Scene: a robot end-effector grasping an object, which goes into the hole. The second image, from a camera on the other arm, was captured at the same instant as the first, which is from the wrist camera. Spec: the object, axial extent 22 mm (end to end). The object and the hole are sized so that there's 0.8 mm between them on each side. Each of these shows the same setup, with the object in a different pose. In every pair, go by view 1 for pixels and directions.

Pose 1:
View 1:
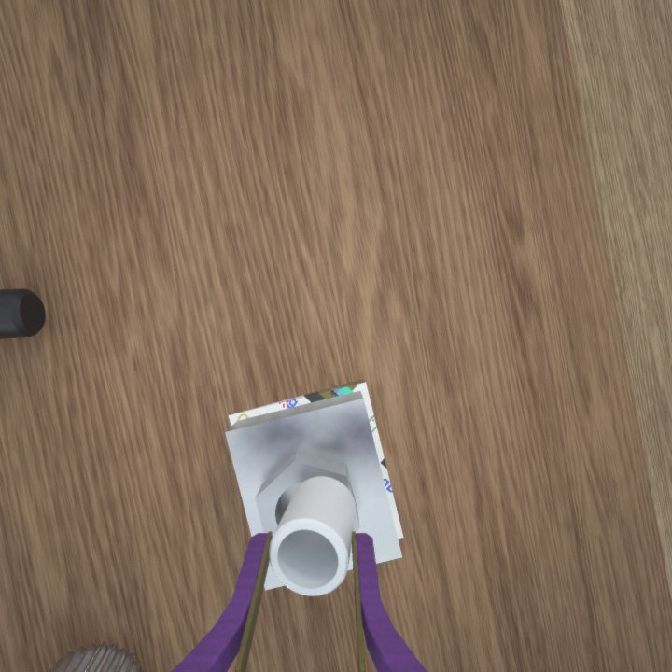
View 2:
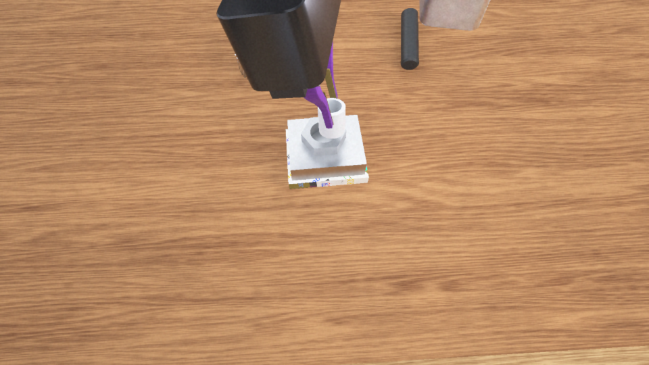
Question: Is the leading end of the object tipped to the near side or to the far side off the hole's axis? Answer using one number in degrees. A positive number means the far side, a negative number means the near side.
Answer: -4.1
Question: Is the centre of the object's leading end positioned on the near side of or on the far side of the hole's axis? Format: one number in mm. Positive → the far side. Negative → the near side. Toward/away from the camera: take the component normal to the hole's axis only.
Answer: -7.7
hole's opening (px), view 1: [307, 513]
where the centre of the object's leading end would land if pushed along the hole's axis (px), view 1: [324, 491]
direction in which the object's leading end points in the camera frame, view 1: [0.14, -0.08, 0.99]

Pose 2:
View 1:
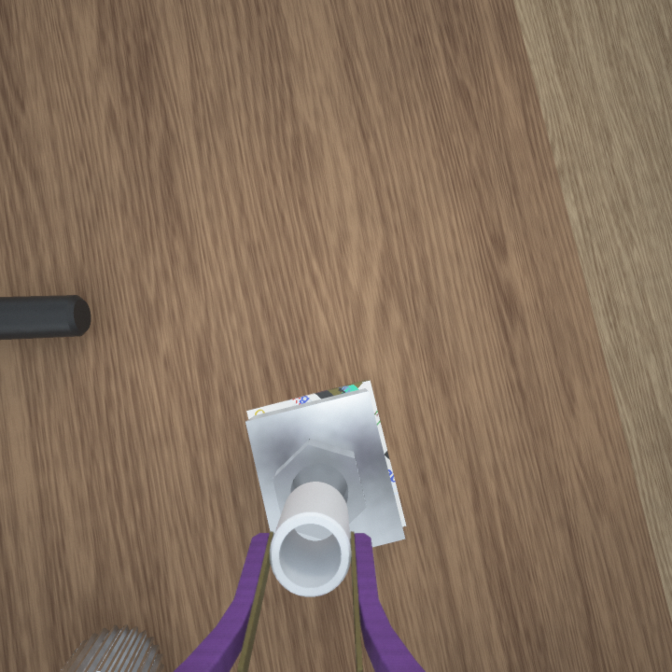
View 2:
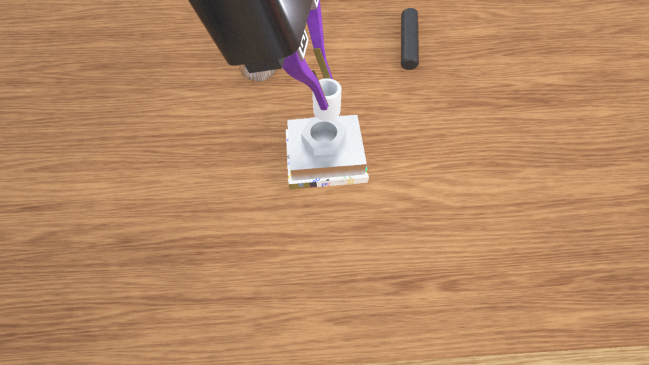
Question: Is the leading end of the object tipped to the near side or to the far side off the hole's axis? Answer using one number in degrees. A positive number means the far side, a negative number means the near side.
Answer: 0.0
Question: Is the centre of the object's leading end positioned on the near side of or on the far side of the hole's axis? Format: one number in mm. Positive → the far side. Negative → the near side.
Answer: -2.3
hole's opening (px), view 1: [319, 492]
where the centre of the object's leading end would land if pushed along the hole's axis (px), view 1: [319, 486]
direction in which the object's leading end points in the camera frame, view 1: [0.00, 0.06, 1.00]

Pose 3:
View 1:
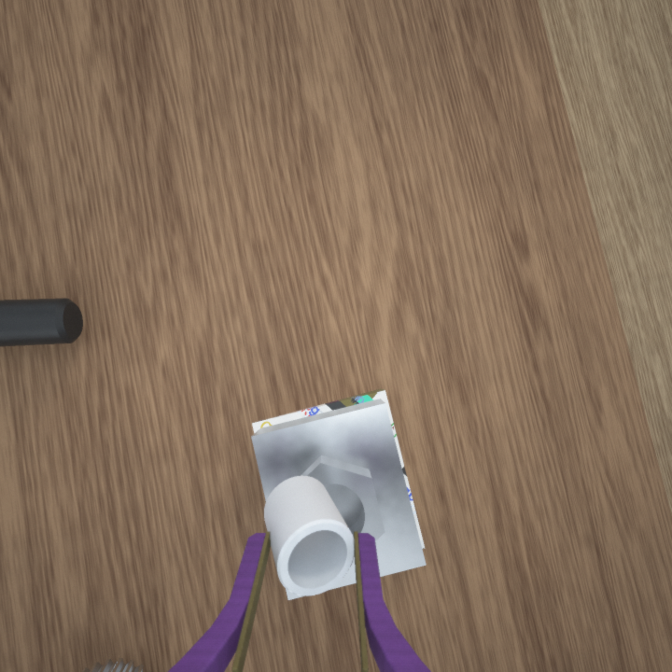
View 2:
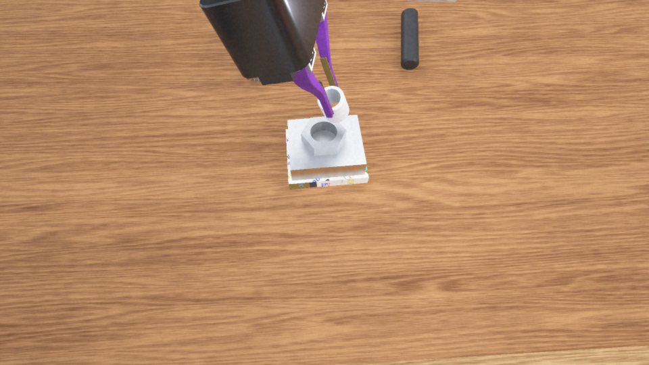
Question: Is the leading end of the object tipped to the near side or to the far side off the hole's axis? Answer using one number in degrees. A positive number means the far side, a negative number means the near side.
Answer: -8.3
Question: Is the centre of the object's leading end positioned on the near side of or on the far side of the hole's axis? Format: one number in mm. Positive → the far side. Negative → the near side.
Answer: -6.9
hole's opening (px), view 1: [333, 516]
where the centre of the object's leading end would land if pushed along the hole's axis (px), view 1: [301, 490]
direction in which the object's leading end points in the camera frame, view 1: [-0.33, -0.12, 0.94]
